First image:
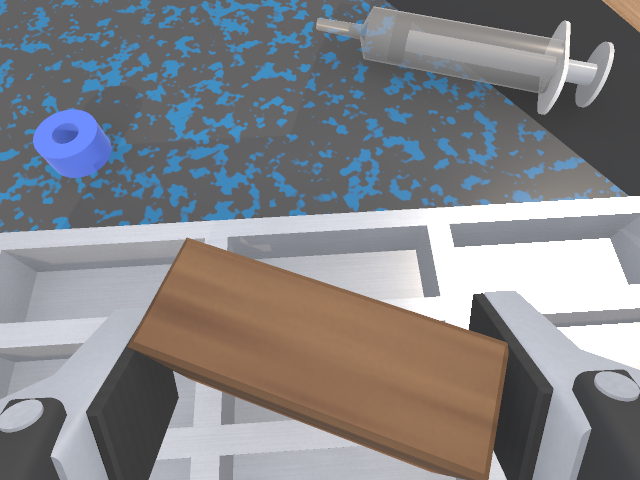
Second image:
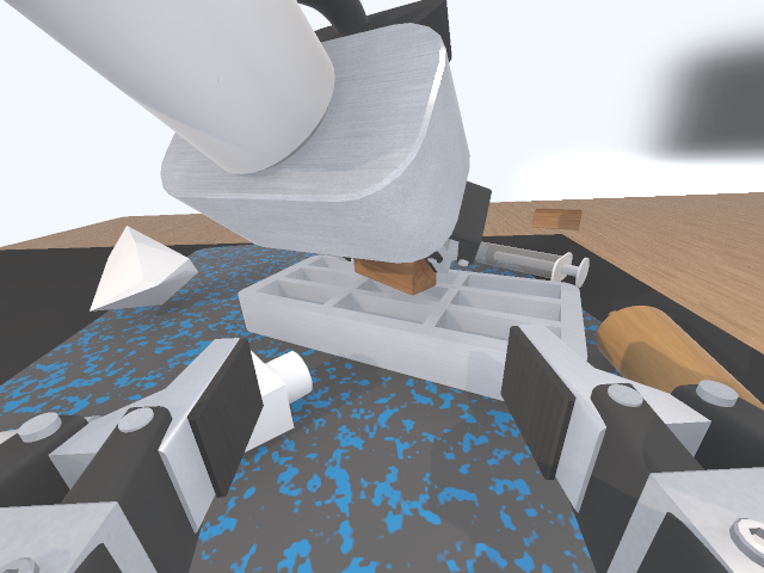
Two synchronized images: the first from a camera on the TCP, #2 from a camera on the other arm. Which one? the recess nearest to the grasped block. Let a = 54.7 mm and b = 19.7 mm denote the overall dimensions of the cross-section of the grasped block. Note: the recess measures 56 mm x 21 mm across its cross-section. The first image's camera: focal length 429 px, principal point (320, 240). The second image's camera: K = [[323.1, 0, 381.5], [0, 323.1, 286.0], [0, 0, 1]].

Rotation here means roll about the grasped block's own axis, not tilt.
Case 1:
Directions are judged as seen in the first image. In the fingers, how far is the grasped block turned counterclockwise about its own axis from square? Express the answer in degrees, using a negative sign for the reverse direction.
-22

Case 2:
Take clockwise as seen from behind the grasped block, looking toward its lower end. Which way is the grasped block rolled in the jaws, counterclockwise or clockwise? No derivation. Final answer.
Clockwise

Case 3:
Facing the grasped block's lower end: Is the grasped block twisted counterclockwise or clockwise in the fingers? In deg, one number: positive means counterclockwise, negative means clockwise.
+22
